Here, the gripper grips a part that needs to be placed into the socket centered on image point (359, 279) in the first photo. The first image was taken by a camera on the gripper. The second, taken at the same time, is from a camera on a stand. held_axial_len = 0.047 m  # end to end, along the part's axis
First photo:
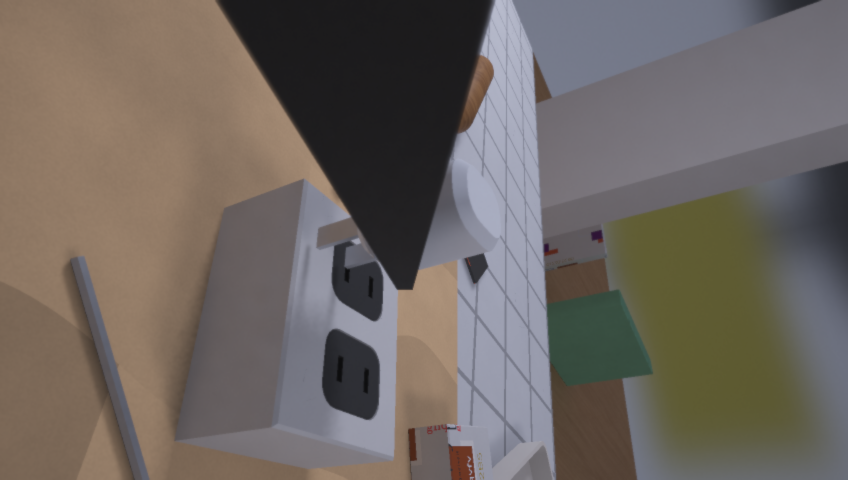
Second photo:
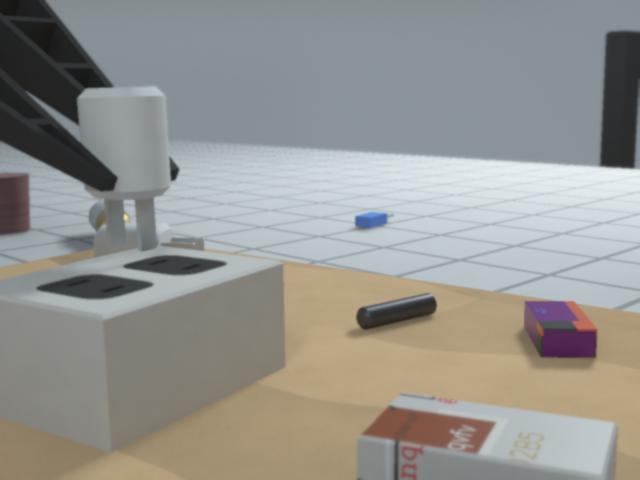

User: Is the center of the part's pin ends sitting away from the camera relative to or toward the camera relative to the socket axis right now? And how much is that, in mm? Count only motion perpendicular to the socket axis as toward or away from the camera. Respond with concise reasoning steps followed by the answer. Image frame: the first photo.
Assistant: The first photo: tip at [332, 249], socket at [359, 279]
The second photo: tip at [132, 248], socket at [175, 264]
Let g be the gap along the axis, d the offset away from the first photo's camera, and s the offset downward in the first photo
s ≈ -10.7 mm
In the first photo it looks -5.2 mm out along the axis: 0.85 g + 0.53 d + 0.02 s = -5.2
In the second photo it looks -12.3 mm across the axis (right is positive): 0.99 d - 0.17 s = -12.3
Solving: g = 3.0 mm, d = -14.3 mm
Final answer: 14.3 mm toward
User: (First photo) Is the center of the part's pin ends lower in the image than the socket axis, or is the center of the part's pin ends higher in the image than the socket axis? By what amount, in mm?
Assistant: 10.7 mm higher
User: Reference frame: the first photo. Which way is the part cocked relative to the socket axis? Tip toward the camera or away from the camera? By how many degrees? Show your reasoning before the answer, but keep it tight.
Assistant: If it were straight, the part would be seen about 56° from end-on
It's seen about 55° from end-on
Its back end leans 56 - 55 = 1° toward the camera, so its tip points away from the camera
Final answer: 1° away
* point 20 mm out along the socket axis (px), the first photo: [416, 264]
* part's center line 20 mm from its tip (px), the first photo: [392, 230]
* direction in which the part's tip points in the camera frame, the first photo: [-0.87, 0.25, 0.43]
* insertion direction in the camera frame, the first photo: [-0.88, 0.25, 0.41]
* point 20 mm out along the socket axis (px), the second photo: [171, 195]
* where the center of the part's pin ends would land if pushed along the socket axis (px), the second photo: [132, 257]
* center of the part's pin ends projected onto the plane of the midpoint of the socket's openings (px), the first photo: [324, 251]
